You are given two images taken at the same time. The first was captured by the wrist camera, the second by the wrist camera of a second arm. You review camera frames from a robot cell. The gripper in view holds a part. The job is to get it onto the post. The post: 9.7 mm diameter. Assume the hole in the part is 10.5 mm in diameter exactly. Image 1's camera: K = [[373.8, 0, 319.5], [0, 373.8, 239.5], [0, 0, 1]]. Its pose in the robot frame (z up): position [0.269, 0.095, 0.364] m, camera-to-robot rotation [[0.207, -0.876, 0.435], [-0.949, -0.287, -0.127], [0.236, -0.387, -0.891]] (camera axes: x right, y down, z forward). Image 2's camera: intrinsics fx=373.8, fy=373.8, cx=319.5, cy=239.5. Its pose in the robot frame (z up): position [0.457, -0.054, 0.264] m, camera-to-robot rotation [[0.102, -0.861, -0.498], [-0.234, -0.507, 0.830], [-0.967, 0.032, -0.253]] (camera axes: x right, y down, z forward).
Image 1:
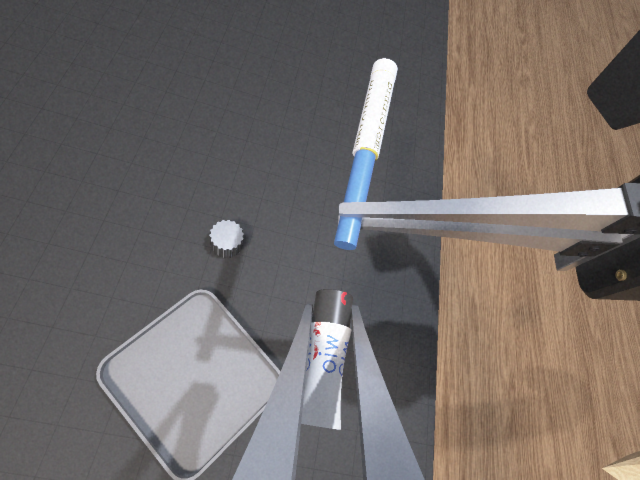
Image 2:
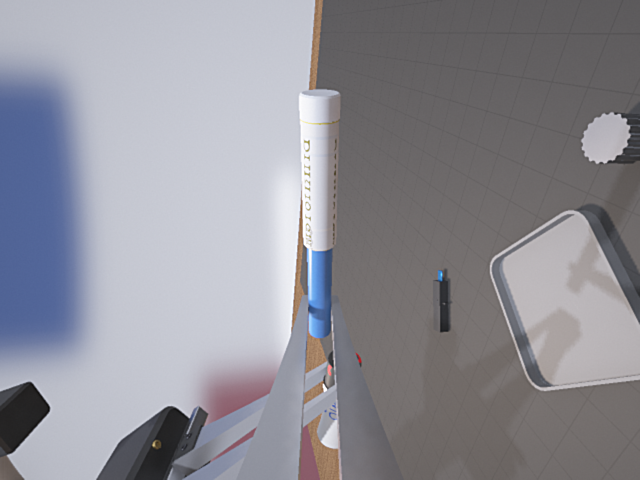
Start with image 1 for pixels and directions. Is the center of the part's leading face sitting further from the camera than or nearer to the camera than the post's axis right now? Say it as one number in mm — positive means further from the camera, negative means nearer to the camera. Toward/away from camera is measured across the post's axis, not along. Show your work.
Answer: Image 1: leading end at [334, 295], post at [344, 245]
Image 2: leading end at [344, 359], post at [319, 330]
Let g be the gap along the axis, d the offset away from image 1's camera, and s the offset to the right in image 1
s ≈ 0.3 mm
In image 1 it looks 22.2 mm out along the axis: 0.94 g + 0.34 d = 22.2
In image 2 it looks 11.8 mm across the axis (right is positive): 1.0 d + 0.03 s = 11.8
Solving: g = 19.4 mm, d = 11.8 mm
=> +11.8
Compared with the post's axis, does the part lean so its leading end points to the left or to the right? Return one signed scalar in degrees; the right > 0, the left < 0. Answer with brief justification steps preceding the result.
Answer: Leading end at [334, 295]
50 mm back along its center line: [318, 419]
If it were straight, that would be at [306, 416]
The difference has a component of 11.4 px to the right
At about 2.58 px/mm, that's 11.4 / 2.58 = 4.4 mm
Its tail end leans asin(4.4 / 50) = 5° that way, so its leading end points to the left
=> -5
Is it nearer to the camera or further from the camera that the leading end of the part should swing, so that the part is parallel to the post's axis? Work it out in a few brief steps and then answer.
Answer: If it were straight, the part would be seen about 78° from end-on
It's seen about 73° from end-on
Its tail end leans 78 - 73 = 5° nearer to the camera, so its leading end points further from the camera
=> Nearer
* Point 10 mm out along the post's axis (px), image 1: [339, 267]
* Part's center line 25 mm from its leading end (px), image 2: [339, 396]
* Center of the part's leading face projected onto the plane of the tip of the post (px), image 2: [346, 330]
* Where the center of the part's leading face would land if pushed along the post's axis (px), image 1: [343, 254]
